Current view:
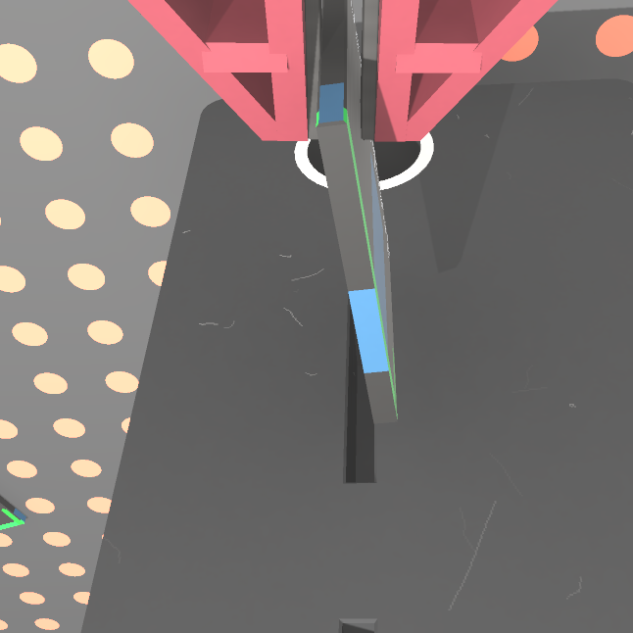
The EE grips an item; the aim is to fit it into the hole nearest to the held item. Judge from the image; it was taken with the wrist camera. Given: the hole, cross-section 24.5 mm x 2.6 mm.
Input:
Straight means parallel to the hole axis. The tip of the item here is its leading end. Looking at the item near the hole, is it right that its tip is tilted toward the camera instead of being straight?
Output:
Yes

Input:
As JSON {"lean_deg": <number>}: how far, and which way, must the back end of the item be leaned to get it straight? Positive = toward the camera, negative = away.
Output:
{"lean_deg": 2}

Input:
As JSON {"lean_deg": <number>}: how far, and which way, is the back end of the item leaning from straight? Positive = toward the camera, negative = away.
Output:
{"lean_deg": -2}

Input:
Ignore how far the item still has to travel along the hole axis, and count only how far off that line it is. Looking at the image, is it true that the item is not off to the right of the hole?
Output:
No

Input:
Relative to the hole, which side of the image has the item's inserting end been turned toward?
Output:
Right

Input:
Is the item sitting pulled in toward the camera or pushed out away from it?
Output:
Pushed out away from the camera, 2.9 mm.

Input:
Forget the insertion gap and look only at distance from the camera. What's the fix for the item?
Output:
Move it toward the camera.
